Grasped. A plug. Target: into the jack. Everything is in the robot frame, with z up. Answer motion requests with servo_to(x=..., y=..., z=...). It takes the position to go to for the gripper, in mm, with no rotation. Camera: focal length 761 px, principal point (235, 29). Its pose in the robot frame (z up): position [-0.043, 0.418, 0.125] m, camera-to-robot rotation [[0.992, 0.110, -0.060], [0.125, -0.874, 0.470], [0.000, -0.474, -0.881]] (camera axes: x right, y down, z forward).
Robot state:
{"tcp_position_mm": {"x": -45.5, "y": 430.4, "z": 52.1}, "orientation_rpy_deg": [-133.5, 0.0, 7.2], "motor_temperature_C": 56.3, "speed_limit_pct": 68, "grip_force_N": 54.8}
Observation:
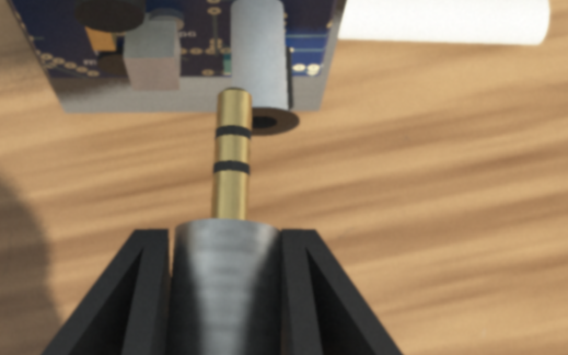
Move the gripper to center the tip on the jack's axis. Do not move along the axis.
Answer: servo_to(x=-42.7, y=430.8, z=40.7)

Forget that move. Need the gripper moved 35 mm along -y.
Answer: servo_to(x=-45.5, y=395.4, z=52.1)
